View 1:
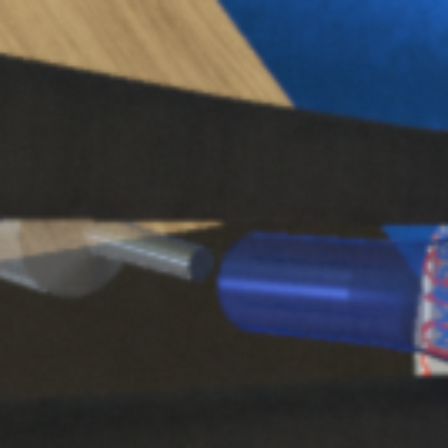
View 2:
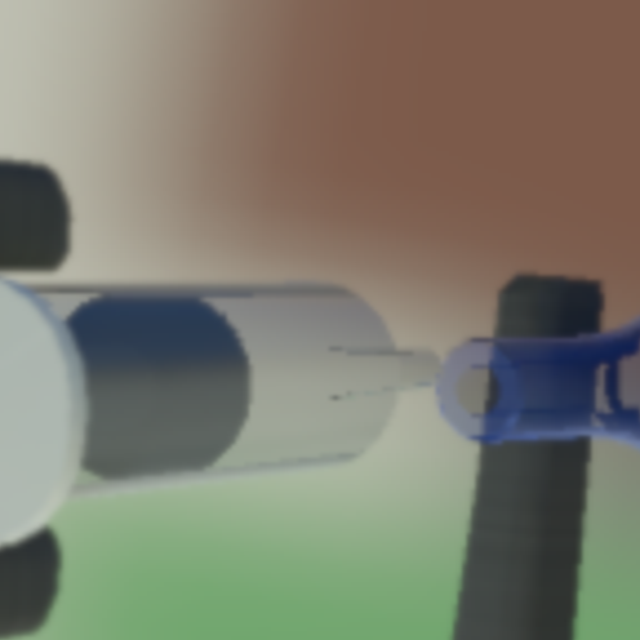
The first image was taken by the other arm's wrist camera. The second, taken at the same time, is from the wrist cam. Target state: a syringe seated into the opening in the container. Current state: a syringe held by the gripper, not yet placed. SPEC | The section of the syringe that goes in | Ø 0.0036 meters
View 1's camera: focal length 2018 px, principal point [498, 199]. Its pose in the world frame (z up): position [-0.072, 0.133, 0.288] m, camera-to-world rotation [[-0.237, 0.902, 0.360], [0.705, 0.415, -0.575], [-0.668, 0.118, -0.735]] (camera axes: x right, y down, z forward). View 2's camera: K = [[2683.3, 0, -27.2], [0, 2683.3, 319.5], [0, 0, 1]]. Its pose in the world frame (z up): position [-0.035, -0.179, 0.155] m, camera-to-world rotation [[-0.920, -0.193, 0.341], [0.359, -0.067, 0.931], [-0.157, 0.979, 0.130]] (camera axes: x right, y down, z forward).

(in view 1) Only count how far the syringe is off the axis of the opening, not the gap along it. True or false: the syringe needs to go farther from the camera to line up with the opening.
False
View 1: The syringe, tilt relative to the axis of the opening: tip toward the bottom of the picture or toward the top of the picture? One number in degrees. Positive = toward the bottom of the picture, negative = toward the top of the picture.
+8
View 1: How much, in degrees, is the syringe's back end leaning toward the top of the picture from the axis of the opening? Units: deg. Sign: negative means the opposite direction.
+8
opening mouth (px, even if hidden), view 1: [252, 281]
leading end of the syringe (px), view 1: [200, 264]
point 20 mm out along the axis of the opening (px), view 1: [101, 268]
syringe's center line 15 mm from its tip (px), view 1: [93, 232]
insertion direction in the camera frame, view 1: [0.75, 0.03, -0.66]
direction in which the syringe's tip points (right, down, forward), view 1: [0.74, 0.17, -0.65]
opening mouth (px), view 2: [477, 390]
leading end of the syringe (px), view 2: [424, 368]
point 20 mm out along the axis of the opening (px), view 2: [323, 395]
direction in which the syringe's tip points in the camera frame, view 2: [0.58, -0.01, 0.81]
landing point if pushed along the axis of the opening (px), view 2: [489, 366]
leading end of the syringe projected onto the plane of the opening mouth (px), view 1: [270, 270]
